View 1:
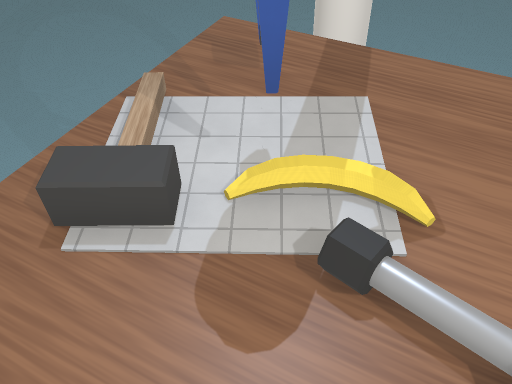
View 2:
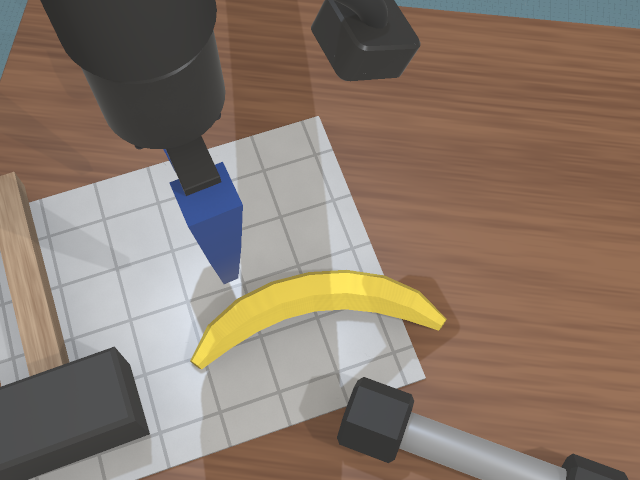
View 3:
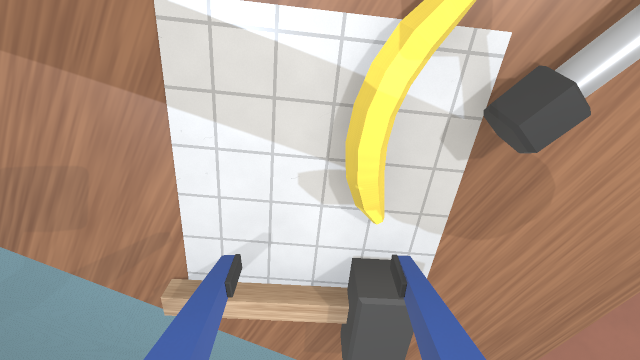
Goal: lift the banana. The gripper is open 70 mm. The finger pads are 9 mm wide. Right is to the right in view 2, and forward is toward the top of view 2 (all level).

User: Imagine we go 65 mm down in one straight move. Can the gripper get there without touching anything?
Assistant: Yes.
